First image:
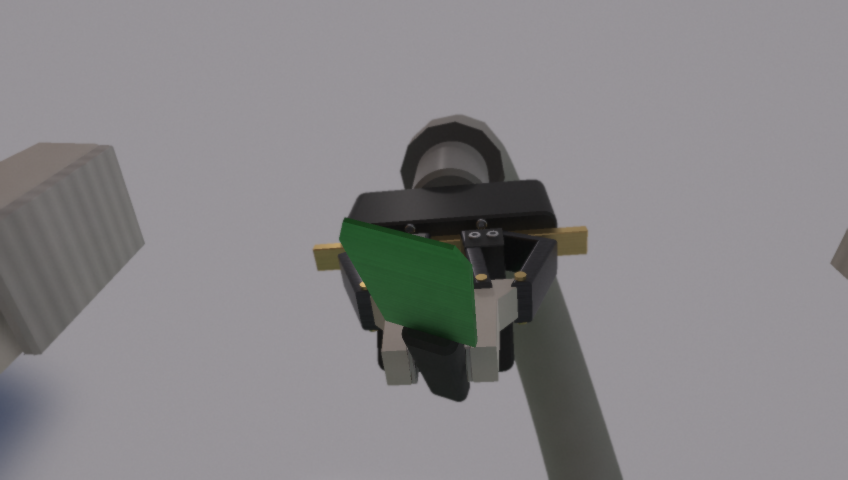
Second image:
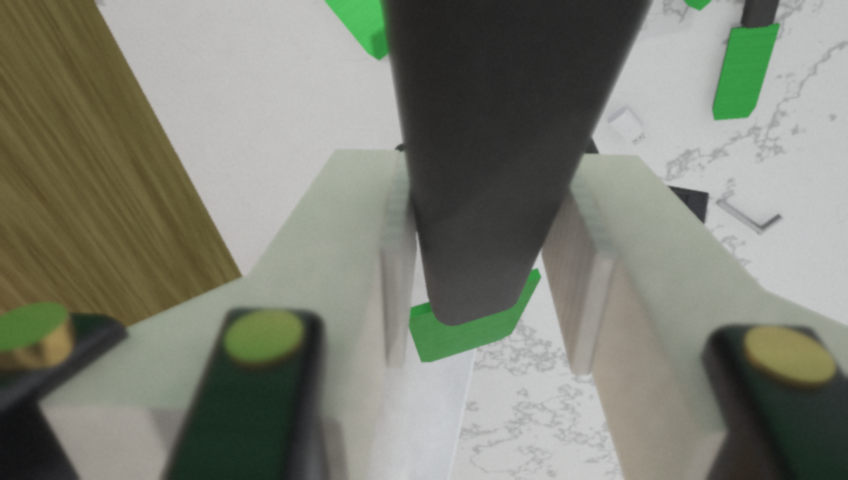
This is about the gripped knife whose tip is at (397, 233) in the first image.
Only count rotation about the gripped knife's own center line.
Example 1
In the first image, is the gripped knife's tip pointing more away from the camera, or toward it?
toward
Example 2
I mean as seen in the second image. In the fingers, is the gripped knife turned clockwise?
no
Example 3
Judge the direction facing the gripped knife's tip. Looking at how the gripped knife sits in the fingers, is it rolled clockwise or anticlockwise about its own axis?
clockwise
